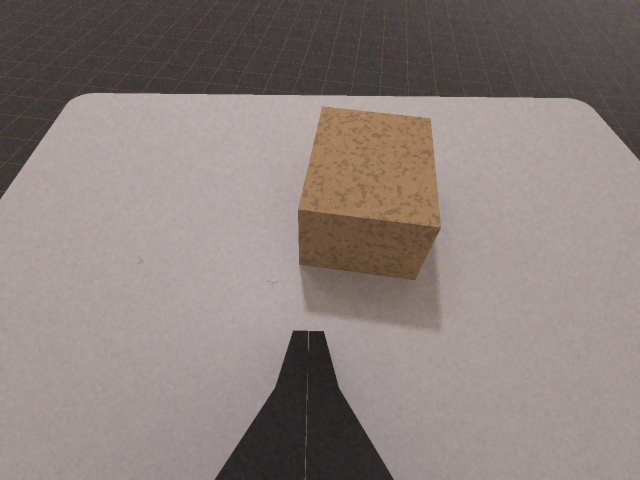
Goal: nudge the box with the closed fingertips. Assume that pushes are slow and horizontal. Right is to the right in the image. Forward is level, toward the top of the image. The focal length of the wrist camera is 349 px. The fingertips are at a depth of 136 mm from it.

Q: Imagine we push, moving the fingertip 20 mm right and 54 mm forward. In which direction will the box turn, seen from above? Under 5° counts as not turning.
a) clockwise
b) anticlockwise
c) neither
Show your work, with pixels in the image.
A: The push goes from (308, 338) to (352, 231).
In the image, it goes mostly up.
The center of mass is at (366, 189). Projected to the push's height, it's at (362, 210).
The push's line passes through the center of mass.
Pushing up, through the center of mass, slides it with almost no turn.
Answer: c

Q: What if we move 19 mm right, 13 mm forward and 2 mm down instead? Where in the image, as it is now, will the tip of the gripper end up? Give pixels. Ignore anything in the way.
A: (355, 311)

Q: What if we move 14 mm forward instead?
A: (308, 307)

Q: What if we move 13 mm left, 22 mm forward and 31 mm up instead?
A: (274, 246)

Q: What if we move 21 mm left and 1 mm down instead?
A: (253, 338)

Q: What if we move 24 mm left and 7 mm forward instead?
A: (248, 320)
